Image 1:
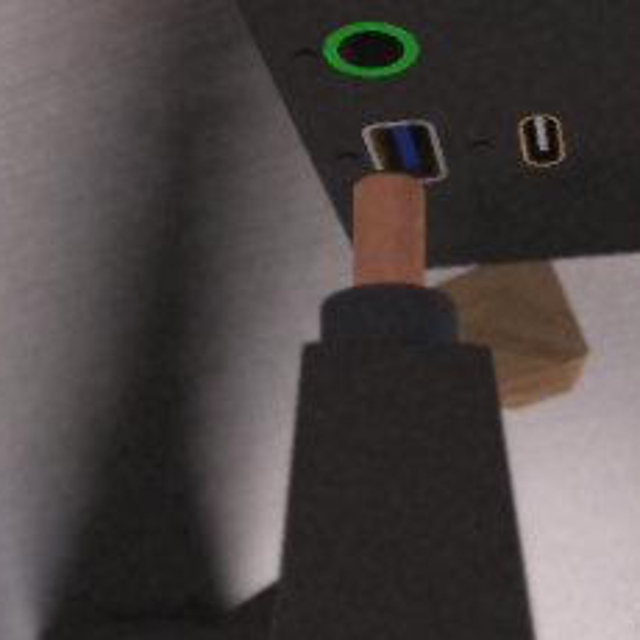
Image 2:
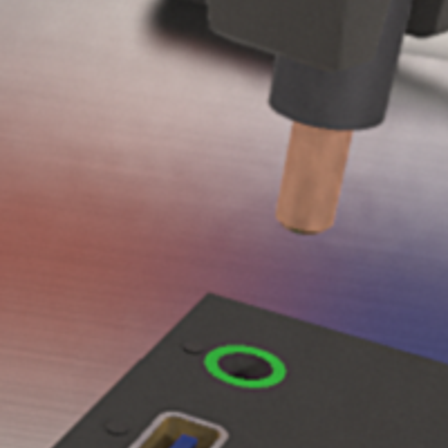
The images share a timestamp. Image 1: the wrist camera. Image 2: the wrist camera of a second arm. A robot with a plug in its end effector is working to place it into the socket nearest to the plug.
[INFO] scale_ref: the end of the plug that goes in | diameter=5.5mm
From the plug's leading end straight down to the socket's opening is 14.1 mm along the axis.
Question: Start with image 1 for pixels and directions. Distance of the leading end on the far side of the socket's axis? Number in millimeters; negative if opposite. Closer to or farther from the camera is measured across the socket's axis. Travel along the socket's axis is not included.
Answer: -3.5

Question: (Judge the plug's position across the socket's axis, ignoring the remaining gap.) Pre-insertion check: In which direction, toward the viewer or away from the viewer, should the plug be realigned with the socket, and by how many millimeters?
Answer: Away from the viewer, 3.5 mm

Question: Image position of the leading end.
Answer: (388,180)

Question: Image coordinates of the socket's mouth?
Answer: (370,49)

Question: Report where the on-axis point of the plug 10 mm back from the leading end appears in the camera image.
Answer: (388,297)

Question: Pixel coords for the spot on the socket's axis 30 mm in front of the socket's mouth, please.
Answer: (369,385)

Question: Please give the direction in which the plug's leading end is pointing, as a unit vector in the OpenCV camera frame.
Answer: [0.01, -0.95, 0.31]

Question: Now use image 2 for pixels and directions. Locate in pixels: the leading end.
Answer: (302,226)

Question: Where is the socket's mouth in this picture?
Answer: (245,366)

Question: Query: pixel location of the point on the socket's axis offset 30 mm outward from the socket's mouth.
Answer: (303,56)

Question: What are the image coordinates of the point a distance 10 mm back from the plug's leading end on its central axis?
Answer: (324,120)

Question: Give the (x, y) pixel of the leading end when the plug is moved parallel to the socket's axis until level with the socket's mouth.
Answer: (275,359)

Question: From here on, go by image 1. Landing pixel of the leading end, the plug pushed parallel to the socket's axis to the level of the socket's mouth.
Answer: (388,25)
